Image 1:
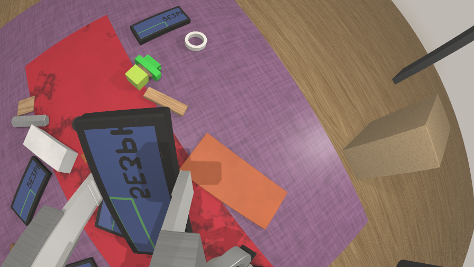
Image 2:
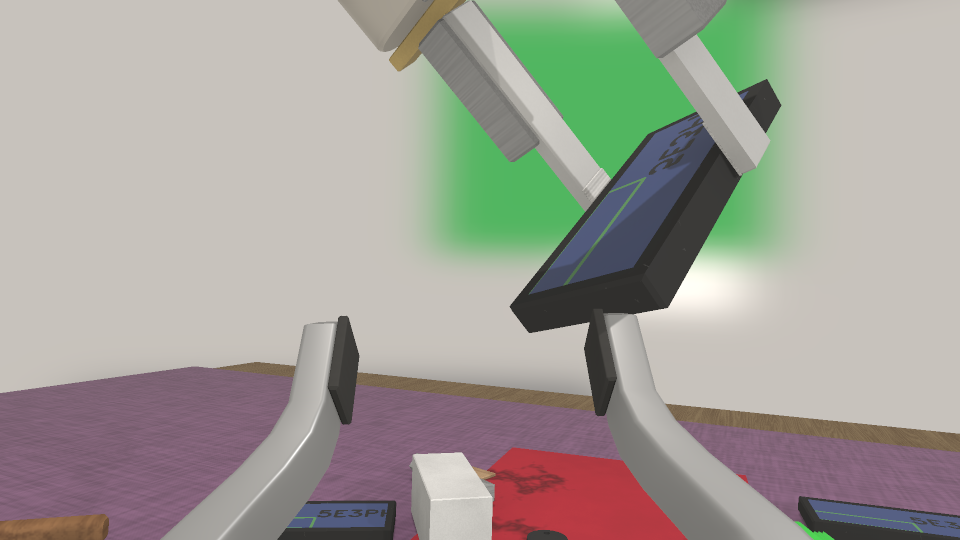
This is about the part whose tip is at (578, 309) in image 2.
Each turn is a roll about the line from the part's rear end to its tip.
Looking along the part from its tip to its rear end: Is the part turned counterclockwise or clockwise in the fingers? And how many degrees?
Clockwise, 5°
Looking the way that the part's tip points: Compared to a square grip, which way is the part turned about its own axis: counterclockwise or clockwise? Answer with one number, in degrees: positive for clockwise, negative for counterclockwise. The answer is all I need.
-5
